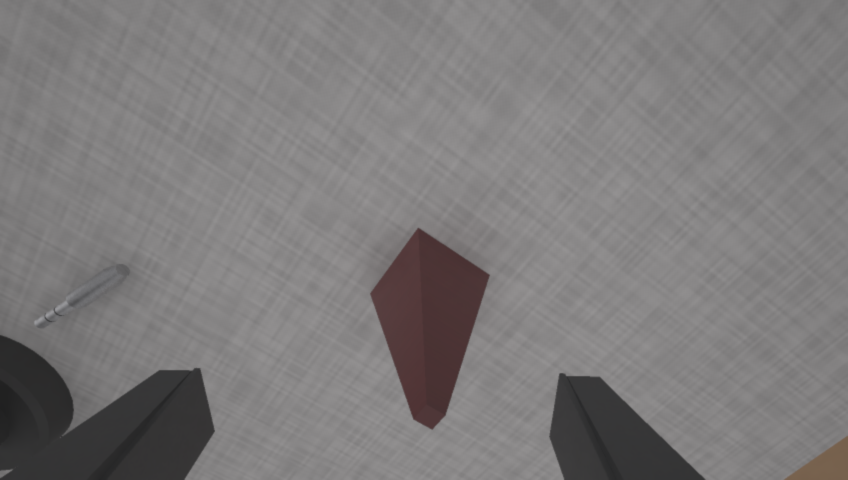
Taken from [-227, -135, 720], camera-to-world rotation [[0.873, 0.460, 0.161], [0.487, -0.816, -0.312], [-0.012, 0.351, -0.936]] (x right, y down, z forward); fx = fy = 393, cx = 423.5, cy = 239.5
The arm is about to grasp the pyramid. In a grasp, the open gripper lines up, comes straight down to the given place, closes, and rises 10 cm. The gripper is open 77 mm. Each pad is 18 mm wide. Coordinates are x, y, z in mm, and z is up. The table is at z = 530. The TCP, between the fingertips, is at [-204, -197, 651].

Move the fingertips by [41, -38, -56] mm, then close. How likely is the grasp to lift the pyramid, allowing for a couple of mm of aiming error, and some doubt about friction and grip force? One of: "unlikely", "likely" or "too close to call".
unlikely
